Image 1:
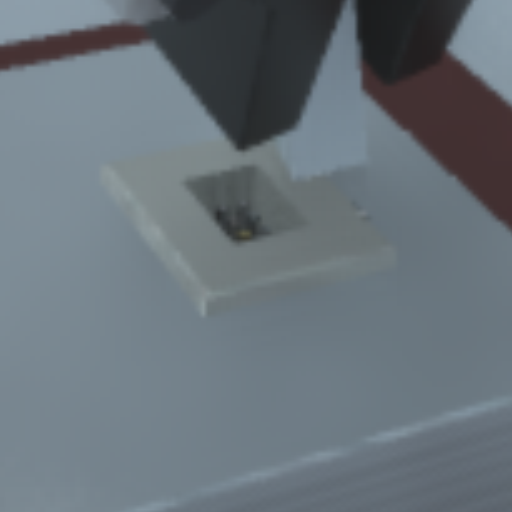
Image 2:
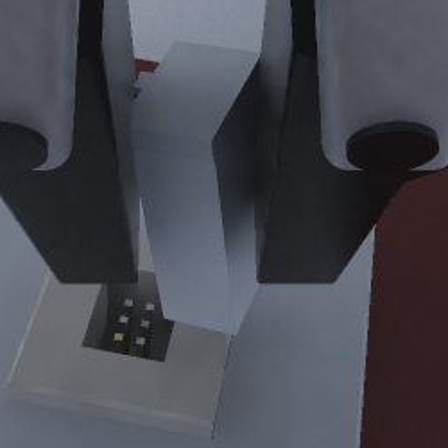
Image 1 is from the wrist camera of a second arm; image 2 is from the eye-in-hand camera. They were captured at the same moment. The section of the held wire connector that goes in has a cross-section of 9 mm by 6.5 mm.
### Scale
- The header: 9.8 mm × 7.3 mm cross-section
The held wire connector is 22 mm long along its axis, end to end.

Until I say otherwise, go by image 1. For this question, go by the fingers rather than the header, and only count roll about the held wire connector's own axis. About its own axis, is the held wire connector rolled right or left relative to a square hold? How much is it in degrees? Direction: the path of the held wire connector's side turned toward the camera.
Left, 22°
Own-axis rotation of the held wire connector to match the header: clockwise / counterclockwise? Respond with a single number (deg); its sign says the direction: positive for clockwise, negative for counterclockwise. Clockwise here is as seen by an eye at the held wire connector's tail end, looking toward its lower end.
-12
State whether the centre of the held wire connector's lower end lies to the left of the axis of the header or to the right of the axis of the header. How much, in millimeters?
Right, 5 mm
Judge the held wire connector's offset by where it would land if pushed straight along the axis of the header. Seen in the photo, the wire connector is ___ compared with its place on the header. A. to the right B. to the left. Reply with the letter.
A
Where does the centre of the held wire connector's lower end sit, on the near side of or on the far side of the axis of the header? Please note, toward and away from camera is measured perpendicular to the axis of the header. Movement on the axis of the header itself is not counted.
Far side
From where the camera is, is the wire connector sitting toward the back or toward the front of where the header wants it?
back
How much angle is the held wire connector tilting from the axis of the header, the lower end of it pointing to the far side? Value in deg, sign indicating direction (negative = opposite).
6
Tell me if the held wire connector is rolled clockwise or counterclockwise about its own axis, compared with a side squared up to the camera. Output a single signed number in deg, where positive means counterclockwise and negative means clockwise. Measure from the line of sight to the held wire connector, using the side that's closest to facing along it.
15
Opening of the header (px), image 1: x=245, y=202
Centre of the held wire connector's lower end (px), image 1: x=314, y=142
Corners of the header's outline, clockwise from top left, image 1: x=181, y=180, x=255, y=163, x=311, y=225, x=234, y=244
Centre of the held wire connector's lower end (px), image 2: x=218, y=290
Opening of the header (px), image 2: x=135, y=311
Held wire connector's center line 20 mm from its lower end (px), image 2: x=194, y=108
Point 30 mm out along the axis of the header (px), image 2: x=151, y=30
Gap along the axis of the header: 4 mm
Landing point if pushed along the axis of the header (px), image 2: x=214, y=316
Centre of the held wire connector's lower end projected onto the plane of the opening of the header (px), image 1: x=311, y=178
